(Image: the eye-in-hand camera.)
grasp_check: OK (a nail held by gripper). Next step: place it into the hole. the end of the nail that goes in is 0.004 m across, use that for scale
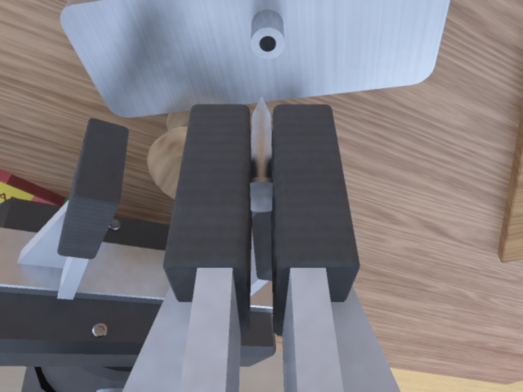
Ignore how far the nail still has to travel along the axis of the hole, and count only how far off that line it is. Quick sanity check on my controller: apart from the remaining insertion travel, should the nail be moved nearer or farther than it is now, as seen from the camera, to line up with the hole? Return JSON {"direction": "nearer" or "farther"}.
{"direction": "farther"}
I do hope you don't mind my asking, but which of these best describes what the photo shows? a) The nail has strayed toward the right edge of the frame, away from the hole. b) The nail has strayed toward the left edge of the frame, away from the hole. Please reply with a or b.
b
